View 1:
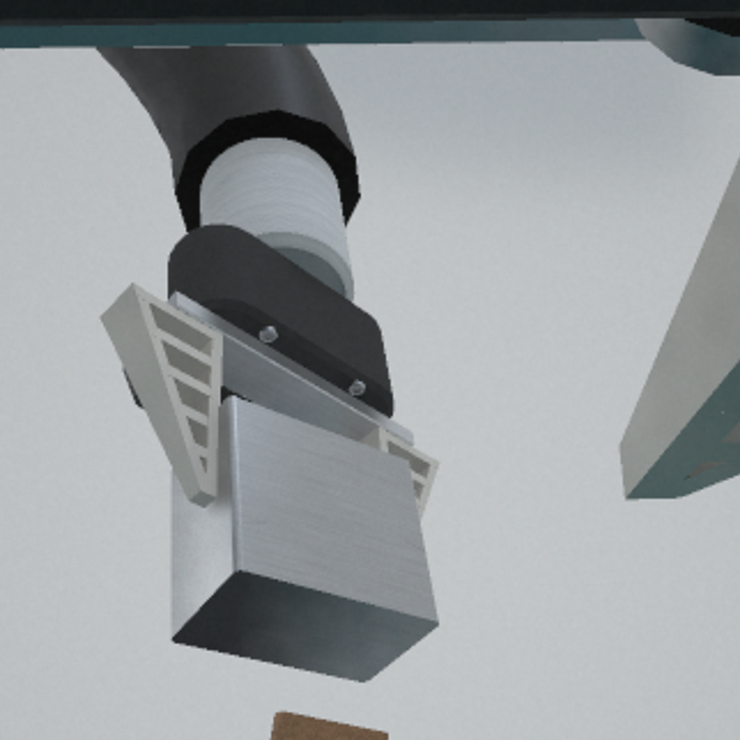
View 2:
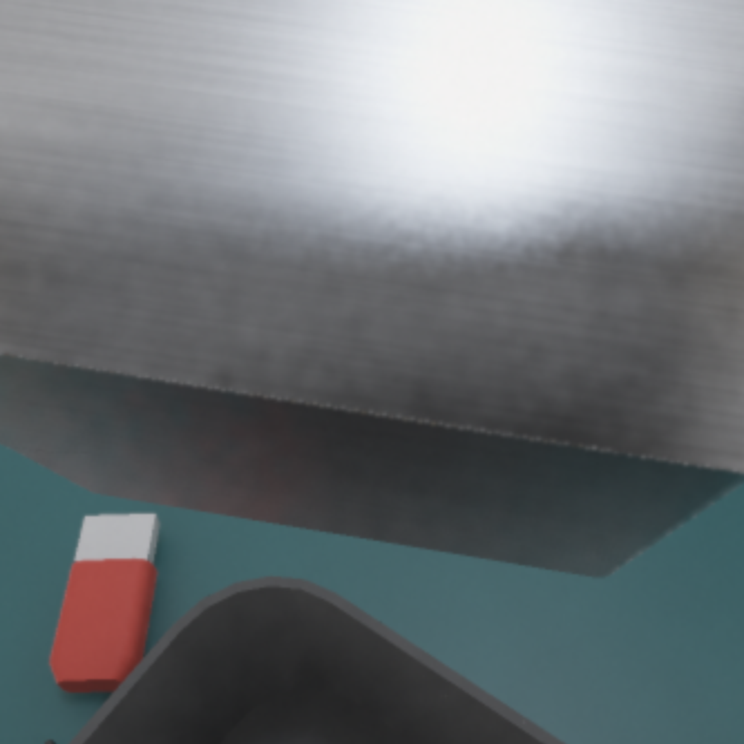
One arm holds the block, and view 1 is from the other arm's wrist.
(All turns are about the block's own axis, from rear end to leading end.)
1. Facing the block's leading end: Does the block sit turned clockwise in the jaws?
no
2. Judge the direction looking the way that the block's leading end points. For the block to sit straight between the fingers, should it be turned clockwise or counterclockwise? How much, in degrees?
counterclockwise, 10.0°
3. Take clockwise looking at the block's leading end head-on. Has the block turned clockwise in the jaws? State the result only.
no
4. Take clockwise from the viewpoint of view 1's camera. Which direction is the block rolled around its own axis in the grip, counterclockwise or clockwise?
counterclockwise
